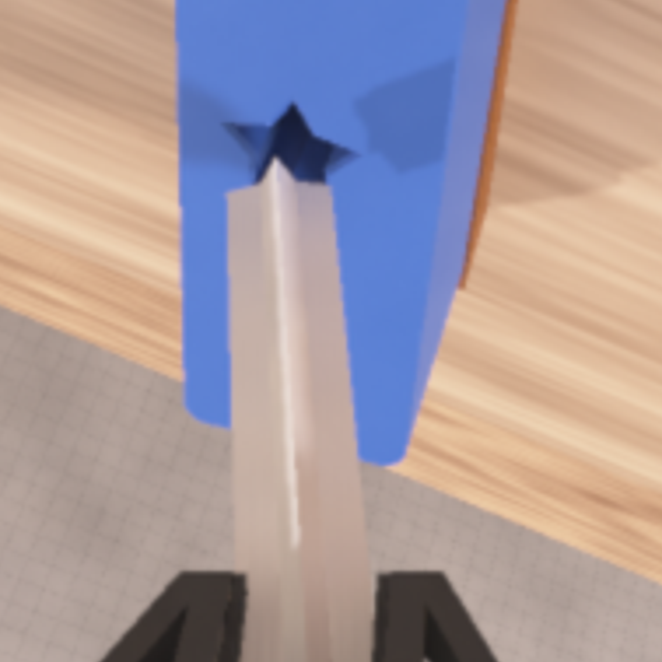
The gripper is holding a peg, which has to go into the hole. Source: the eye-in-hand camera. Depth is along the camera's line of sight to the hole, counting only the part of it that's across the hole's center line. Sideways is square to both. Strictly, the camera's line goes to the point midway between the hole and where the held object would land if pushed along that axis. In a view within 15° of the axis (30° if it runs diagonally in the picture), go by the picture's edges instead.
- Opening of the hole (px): [290, 156]
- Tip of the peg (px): [280, 201]
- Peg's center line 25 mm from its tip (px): [288, 336]
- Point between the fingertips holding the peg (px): [313, 593]
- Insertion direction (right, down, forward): [0.21, -0.71, 0.67]
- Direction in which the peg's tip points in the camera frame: [-0.11, -0.68, 0.73]
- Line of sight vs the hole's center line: 43.1°
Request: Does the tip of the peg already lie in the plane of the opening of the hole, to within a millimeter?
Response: No
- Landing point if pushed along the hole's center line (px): [295, 165]
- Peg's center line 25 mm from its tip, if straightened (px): [217, 345]
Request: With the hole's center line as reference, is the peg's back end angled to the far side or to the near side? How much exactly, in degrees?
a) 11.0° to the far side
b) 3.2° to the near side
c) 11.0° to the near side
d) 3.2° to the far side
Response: c
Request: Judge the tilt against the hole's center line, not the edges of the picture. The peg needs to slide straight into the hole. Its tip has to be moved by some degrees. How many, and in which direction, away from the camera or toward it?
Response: 11.0 degrees, toward the camera.
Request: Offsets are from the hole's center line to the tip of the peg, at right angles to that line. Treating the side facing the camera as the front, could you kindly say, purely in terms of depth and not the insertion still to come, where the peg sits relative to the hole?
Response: Behind it
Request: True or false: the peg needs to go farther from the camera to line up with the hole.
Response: False
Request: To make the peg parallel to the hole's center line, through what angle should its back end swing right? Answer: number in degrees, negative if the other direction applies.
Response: -15.8
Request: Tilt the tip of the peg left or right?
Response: Right
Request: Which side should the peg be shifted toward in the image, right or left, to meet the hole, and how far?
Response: Left, 1.0 mm
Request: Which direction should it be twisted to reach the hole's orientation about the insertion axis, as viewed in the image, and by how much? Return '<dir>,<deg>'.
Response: clockwise,6.6
